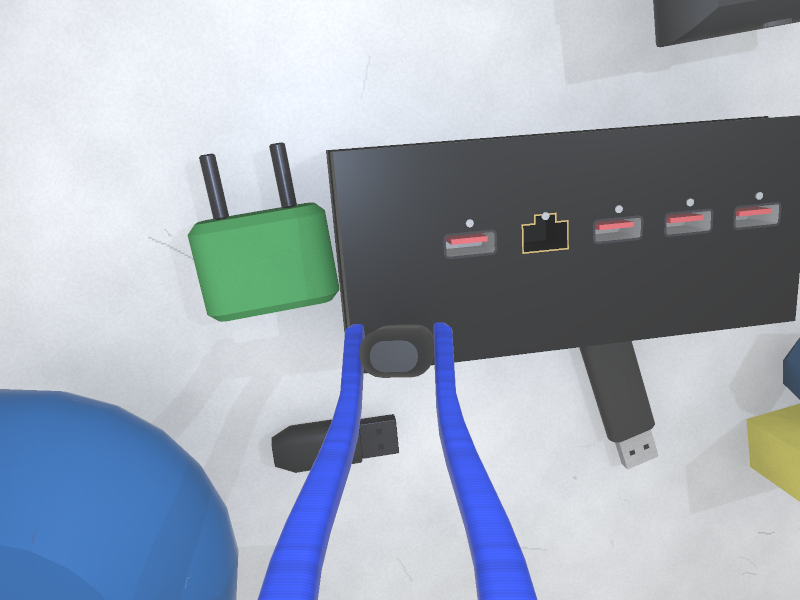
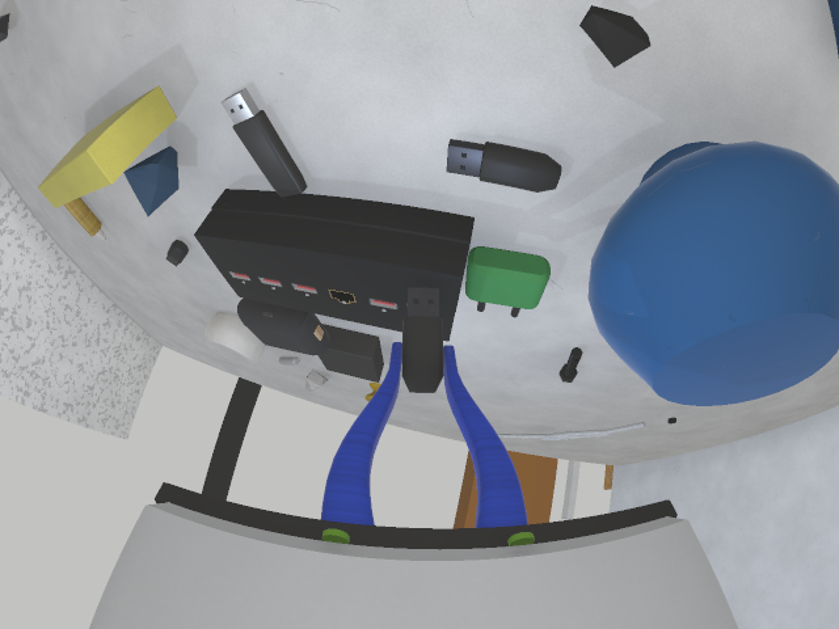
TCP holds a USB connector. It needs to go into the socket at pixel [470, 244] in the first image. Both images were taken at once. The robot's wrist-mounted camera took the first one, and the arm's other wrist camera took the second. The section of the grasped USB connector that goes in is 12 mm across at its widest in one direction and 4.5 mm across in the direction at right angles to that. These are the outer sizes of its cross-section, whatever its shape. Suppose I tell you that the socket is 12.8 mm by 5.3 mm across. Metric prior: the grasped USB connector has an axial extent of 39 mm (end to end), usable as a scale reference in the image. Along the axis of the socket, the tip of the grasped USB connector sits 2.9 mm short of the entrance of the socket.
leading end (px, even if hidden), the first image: (406, 341)
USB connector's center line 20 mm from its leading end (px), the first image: (401, 348)
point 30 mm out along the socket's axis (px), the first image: (507, 264)
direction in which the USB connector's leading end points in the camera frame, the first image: [0.08, -0.03, 1.00]
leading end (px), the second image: (423, 289)
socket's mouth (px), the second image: (383, 304)
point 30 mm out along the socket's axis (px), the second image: (364, 364)
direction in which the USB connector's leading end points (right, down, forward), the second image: [0.00, -0.97, 0.25]
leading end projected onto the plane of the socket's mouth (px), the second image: (424, 283)
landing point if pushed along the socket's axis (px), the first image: (404, 338)

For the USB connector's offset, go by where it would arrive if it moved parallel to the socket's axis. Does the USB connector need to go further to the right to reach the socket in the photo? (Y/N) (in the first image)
Y

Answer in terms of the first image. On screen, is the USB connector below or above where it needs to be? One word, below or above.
below

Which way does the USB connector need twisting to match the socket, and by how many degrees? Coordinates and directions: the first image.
Counterclockwise, 3°

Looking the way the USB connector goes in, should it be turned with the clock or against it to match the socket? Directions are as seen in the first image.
Against it

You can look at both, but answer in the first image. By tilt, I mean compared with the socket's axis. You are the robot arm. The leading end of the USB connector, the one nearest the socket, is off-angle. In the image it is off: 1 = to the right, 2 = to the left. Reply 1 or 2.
1

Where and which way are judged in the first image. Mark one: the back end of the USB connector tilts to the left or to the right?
left

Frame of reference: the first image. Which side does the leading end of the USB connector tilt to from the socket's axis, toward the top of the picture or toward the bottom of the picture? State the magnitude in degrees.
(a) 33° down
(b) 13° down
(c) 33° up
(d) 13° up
b

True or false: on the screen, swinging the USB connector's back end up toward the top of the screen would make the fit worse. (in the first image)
True
